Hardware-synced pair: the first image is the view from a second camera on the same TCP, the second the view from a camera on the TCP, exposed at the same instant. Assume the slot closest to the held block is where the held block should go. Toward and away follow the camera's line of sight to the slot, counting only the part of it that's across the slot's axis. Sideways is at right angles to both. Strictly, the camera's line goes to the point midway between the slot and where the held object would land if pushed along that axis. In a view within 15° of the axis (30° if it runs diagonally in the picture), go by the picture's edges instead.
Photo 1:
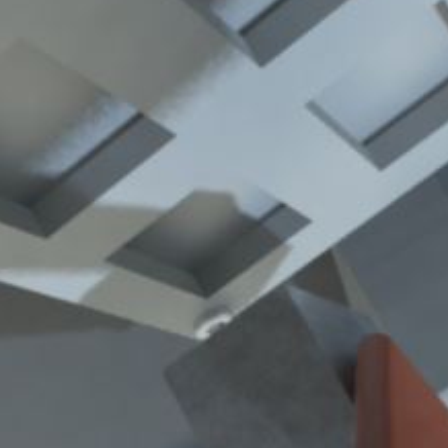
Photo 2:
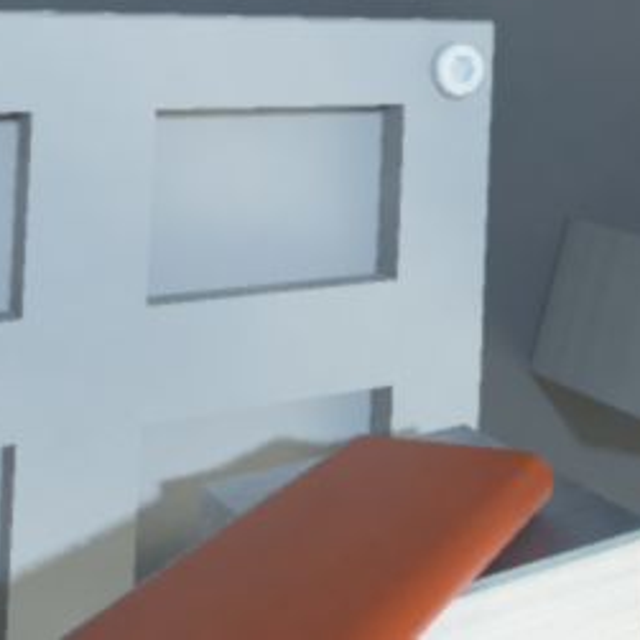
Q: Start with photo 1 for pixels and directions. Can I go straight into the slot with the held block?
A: No. Turn the held block 2.4 degrees clockwise, as seen from its rear end. Then guide it straight in.
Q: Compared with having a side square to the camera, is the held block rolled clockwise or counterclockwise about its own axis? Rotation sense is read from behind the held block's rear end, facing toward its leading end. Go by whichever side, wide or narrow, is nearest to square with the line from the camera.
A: Counterclockwise
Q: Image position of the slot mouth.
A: (215, 239)
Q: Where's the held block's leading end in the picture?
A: (270, 338)
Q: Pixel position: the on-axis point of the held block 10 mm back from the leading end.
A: (306, 402)
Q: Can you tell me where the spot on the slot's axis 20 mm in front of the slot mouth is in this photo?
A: (284, 361)
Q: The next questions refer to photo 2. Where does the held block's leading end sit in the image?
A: (337, 549)
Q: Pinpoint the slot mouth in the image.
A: (270, 497)
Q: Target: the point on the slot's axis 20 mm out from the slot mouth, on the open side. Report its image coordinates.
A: (354, 561)
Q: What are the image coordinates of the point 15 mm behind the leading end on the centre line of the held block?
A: (411, 606)
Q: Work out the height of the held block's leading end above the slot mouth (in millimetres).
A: 16.2
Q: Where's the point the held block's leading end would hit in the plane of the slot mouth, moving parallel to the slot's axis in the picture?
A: (271, 498)
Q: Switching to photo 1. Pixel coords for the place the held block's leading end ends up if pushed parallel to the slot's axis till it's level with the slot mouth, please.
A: (215, 240)
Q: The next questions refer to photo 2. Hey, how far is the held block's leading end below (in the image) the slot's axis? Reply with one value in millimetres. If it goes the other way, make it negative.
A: 0.0
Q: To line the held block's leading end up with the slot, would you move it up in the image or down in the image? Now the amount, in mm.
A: 0.0 mm
